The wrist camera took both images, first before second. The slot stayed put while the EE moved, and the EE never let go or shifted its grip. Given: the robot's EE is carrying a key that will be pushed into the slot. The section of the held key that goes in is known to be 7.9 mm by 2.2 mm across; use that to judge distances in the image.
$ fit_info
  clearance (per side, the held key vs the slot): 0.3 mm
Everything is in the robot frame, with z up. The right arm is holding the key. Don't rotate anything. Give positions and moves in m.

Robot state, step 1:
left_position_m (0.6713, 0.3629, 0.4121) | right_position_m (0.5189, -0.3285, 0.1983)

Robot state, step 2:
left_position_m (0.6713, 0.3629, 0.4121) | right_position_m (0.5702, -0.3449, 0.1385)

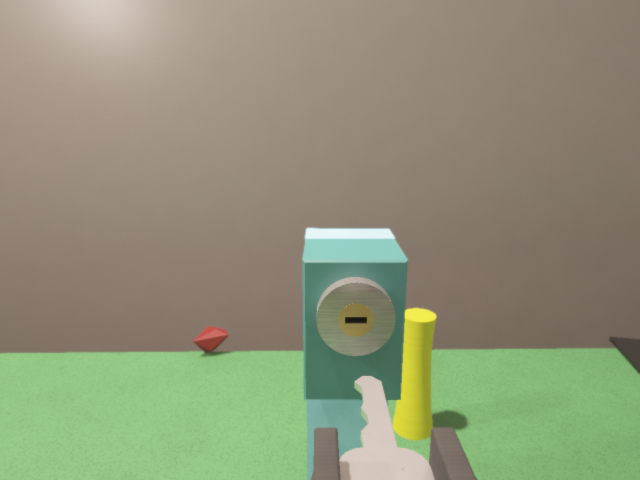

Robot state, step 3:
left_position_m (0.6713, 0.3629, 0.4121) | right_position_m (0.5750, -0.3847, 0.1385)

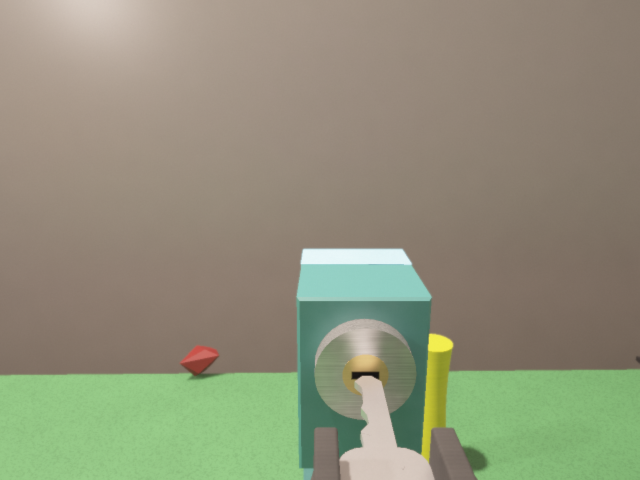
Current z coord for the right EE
0.1385
